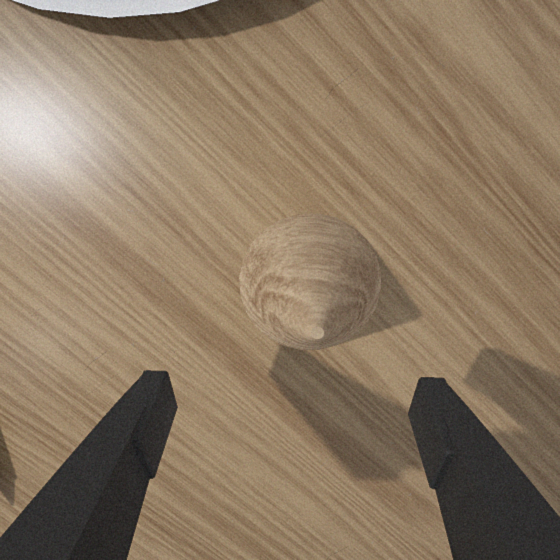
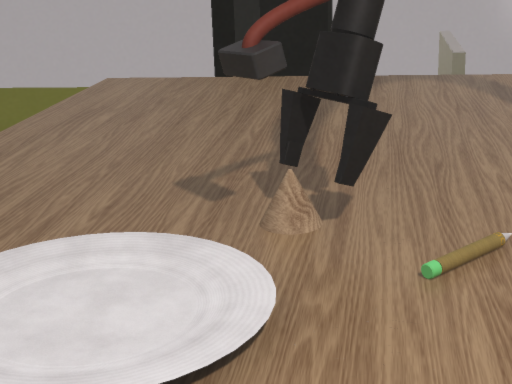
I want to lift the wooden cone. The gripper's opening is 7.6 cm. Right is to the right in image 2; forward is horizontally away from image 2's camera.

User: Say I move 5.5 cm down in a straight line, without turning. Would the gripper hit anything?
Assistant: Yes.
